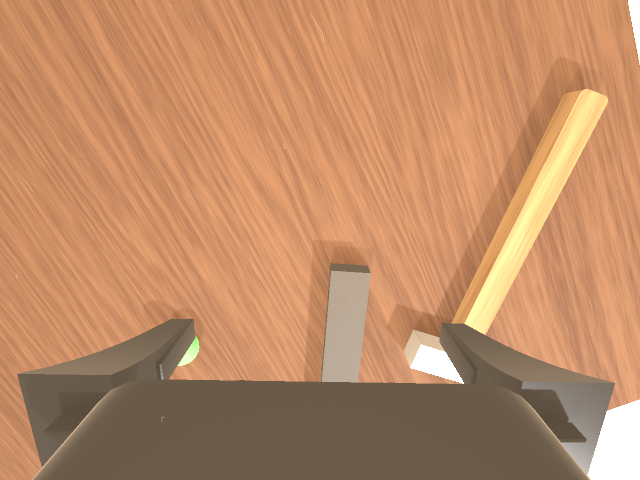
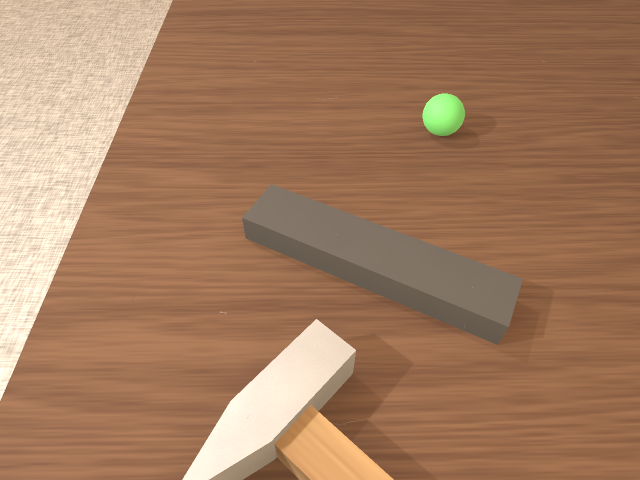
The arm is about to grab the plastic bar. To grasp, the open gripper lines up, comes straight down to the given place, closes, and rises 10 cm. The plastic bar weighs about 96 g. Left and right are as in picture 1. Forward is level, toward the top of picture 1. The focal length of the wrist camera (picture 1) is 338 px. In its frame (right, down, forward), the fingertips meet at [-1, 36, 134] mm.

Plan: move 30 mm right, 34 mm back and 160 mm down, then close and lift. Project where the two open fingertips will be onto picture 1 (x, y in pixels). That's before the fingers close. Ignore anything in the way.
[297, 267] and [408, 268]

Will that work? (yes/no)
yes

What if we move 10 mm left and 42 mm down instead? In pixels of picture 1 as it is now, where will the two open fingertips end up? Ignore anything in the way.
[205, 285] and [393, 288]

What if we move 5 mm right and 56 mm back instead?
[219, 442] and [439, 445]
